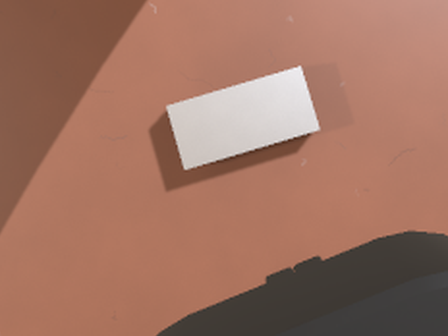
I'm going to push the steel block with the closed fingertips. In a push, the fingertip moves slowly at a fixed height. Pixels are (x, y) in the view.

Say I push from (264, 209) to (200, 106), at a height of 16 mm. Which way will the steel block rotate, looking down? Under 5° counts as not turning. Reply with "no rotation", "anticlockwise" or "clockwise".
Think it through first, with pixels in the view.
In the view, it goes mostly up.
The center of mass is at (243, 117).
The push's line passes left of the center of mass.
Pushing up, left of the center of mass, turns it clockwise.
Answer: clockwise
